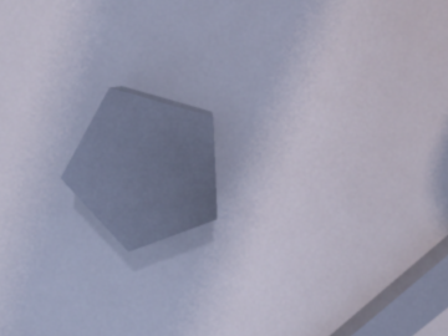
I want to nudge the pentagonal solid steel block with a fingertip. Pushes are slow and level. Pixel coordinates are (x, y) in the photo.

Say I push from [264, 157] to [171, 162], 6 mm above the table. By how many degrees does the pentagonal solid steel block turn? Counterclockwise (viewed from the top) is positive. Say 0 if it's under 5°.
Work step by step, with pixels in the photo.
In the photo, it goes mostly left.
The center of mass is at [149, 167]. Projected to the push's height, it's at [151, 163].
The push's line passes through the center of mass.
Pushing left, through the center of mass, slides it with almost no turn.
Answer: 0
